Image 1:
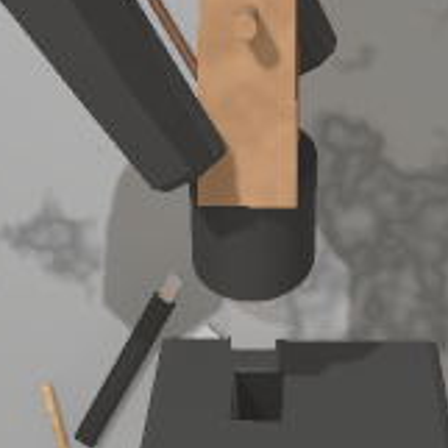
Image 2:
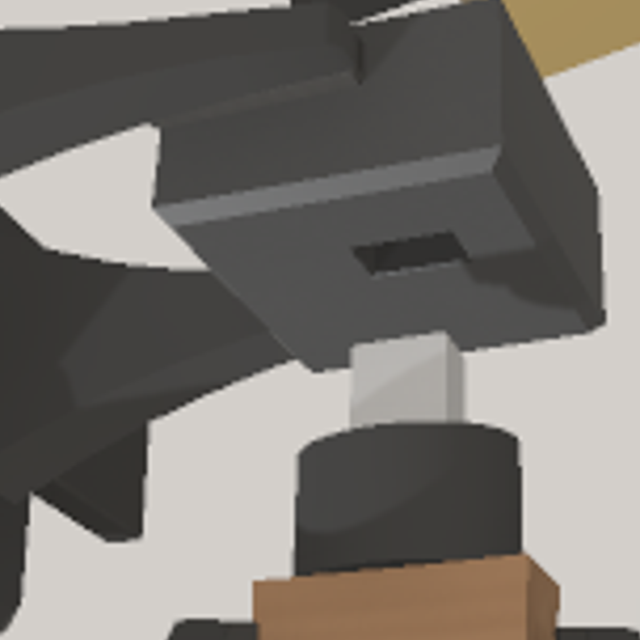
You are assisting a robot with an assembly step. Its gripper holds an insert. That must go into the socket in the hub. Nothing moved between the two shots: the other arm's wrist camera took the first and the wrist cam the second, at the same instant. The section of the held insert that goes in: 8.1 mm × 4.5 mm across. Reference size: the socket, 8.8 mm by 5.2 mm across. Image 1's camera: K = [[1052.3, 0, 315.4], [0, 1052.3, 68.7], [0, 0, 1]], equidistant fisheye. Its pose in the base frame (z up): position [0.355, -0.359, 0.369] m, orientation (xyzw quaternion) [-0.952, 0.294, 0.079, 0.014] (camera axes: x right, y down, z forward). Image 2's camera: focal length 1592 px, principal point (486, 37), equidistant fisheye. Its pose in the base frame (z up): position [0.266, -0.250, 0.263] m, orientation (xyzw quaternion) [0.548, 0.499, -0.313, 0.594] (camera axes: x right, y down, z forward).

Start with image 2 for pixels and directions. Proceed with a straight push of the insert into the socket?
Yes. It's lined up and straight, so slide it straight in.
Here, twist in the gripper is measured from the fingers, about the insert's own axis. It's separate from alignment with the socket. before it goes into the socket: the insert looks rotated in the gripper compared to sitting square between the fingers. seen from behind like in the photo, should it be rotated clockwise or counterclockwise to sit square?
clockwise
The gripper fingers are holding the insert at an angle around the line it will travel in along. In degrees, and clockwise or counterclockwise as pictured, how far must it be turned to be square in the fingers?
21 degrees, clockwise
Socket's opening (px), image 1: (257, 394)
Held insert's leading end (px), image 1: (254, 327)
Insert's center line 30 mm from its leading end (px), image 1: (252, 55)
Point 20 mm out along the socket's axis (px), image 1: (256, 235)
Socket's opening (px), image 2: (411, 255)
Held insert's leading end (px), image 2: (408, 349)
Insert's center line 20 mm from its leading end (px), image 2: (406, 584)
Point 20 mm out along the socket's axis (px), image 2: (408, 477)
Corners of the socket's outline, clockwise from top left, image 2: (352, 248), (451, 232), (470, 261), (374, 276)
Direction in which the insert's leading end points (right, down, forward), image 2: [-0.01, -0.80, 0.60]
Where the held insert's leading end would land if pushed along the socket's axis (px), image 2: (409, 253)
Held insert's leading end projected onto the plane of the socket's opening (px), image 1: (255, 394)
